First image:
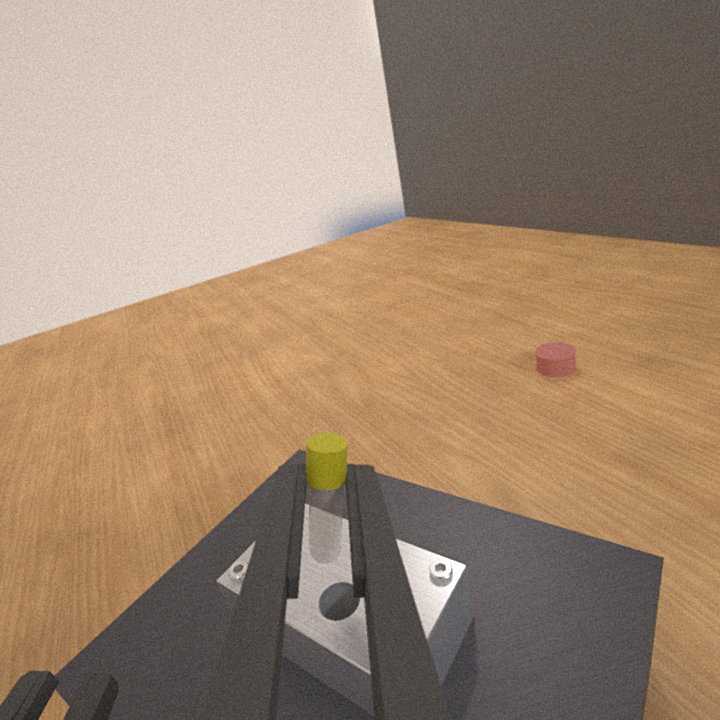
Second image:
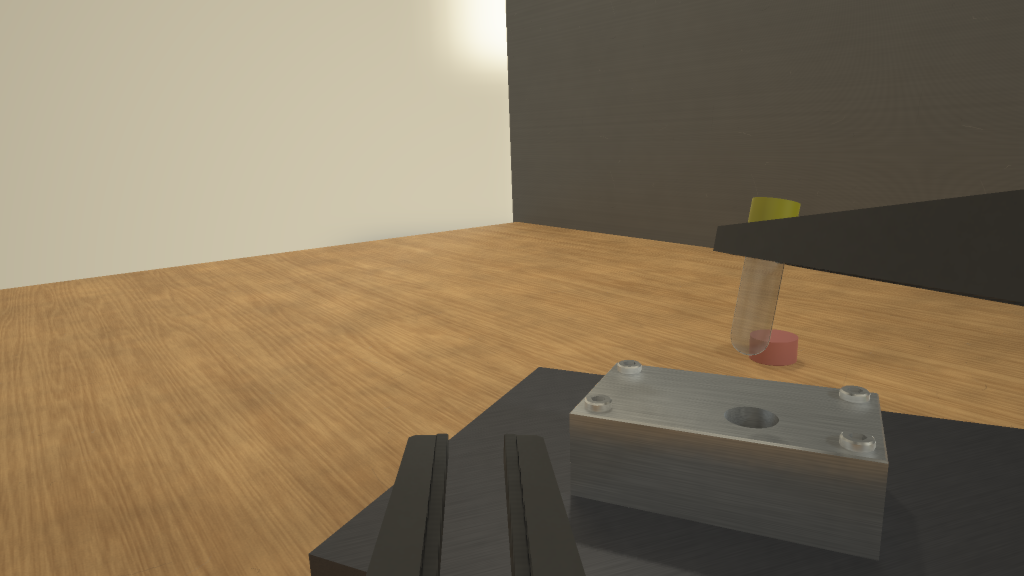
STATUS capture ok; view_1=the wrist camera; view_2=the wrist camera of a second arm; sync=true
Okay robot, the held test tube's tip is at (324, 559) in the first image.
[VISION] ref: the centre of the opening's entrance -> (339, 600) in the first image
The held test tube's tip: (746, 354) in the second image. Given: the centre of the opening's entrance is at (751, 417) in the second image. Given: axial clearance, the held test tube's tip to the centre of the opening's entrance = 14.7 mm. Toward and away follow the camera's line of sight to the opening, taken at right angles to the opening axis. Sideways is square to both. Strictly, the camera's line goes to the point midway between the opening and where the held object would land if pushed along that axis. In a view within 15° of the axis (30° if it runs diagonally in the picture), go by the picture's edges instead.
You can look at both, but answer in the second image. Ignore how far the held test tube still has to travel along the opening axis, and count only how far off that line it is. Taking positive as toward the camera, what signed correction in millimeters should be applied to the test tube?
+1.3 mm
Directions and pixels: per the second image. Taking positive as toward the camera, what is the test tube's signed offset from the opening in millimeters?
-1.3 mm
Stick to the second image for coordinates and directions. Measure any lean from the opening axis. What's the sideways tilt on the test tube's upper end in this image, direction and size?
Right, 7.7°
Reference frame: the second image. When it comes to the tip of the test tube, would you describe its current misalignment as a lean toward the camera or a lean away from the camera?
Toward
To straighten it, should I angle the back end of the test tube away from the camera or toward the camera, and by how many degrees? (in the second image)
Toward the camera, 13.6 degrees
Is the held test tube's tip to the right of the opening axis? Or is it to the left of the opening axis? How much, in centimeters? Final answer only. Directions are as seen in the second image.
0.17 cm left
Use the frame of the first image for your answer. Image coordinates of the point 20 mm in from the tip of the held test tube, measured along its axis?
(326, 496)
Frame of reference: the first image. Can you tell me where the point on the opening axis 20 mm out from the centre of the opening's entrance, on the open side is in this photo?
(322, 550)
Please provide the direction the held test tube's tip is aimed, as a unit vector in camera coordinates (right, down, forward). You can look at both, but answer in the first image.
[-0.03, 0.95, 0.31]
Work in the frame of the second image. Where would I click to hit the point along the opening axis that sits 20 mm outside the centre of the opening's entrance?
(755, 334)
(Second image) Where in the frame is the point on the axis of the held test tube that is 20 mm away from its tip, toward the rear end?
(763, 268)
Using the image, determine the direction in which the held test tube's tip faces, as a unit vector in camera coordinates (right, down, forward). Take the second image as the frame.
[-0.17, 0.98, 0.05]
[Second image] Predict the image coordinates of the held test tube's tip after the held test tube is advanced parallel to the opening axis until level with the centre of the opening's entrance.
(743, 414)
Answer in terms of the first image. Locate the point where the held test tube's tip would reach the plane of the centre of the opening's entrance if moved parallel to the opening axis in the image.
(336, 595)
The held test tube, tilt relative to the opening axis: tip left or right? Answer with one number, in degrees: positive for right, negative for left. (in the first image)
-15.1
